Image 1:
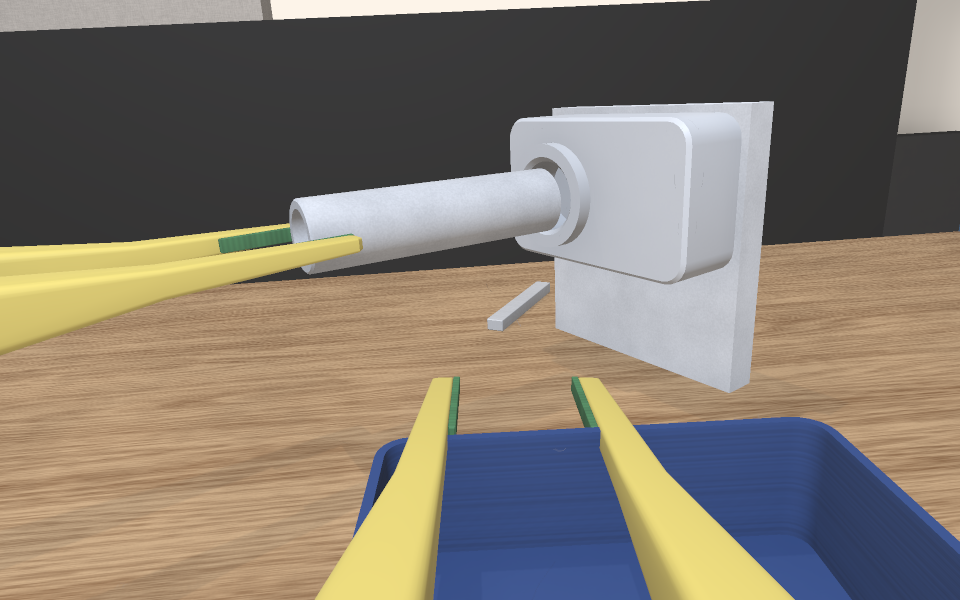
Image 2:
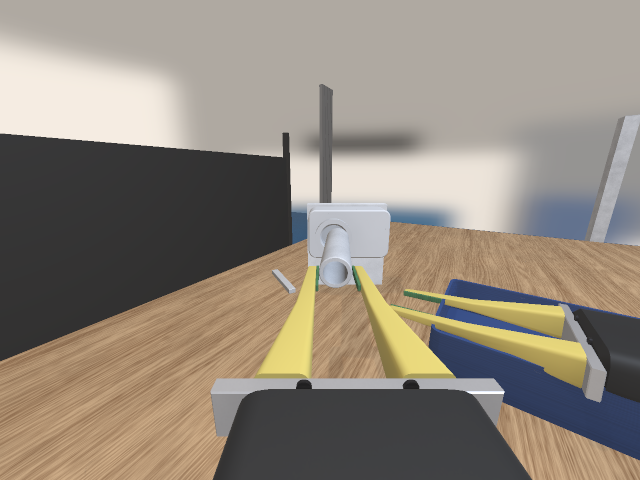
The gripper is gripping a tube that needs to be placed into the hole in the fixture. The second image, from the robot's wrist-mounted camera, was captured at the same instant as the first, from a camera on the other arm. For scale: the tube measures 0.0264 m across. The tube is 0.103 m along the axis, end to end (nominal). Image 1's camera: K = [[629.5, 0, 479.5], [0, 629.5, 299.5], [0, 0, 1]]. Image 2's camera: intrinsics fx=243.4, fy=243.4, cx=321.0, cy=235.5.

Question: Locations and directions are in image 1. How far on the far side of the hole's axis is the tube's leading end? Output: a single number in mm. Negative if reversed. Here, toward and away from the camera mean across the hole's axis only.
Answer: -4.3
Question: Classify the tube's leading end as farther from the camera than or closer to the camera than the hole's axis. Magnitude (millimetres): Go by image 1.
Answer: 4.3 mm closer
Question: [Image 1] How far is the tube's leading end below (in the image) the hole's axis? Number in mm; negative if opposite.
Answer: 1.3
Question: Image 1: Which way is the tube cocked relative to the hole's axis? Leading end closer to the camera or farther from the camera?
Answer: closer
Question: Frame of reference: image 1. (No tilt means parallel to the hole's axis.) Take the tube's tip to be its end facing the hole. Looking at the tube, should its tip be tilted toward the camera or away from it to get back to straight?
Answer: away
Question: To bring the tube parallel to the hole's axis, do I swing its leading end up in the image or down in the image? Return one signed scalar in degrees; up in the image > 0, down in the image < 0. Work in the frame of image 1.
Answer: 1.0
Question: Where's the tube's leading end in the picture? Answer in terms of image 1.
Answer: (541, 200)
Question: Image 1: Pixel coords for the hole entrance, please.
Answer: (543, 196)
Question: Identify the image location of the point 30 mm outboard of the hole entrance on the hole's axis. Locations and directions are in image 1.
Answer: (488, 206)
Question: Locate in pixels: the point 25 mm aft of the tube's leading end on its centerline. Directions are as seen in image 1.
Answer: (491, 207)
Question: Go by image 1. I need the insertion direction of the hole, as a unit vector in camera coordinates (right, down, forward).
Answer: [0.81, -0.22, 0.55]
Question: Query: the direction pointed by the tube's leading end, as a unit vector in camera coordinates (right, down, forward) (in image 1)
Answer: [0.85, -0.20, 0.48]
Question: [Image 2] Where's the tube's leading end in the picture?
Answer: (337, 238)
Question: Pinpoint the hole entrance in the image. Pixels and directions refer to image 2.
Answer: (333, 237)
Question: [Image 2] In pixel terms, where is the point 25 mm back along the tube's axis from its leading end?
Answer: (337, 244)
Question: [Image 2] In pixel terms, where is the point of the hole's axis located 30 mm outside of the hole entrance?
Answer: (335, 244)
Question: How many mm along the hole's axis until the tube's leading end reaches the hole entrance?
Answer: 5.1 mm
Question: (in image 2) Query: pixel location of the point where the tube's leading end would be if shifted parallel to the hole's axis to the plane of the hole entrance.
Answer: (337, 237)
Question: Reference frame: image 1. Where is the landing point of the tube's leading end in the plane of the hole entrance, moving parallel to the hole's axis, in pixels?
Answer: (550, 198)
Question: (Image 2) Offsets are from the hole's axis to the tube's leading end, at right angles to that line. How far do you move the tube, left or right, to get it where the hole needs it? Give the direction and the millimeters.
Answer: 4.3 mm left
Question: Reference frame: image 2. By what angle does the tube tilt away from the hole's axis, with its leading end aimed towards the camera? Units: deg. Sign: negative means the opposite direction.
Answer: -1.1
